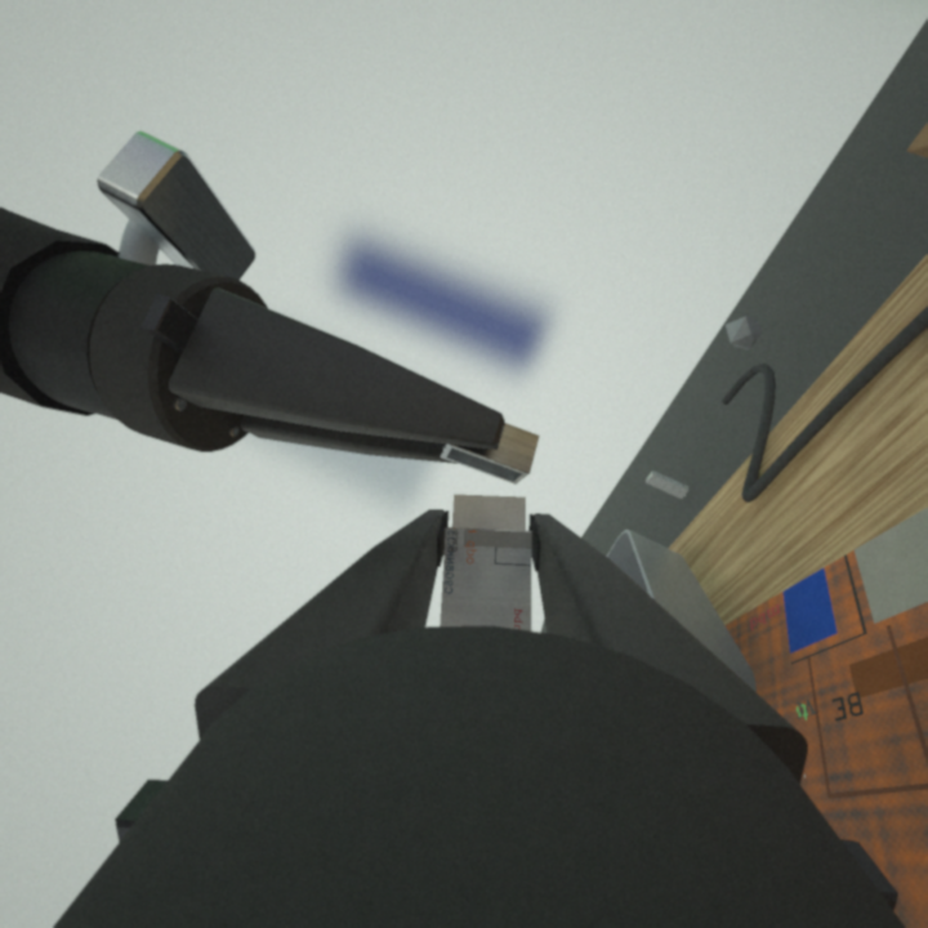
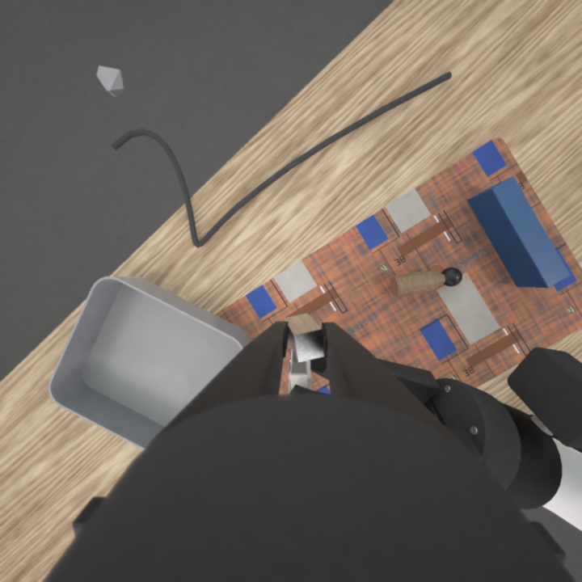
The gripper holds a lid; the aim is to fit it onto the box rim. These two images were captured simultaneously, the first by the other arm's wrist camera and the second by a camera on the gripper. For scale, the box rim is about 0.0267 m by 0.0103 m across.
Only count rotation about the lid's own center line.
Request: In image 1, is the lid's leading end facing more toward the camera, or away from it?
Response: Toward

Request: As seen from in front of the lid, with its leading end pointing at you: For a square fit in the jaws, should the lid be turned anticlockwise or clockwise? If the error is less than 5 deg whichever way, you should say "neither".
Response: Anticlockwise
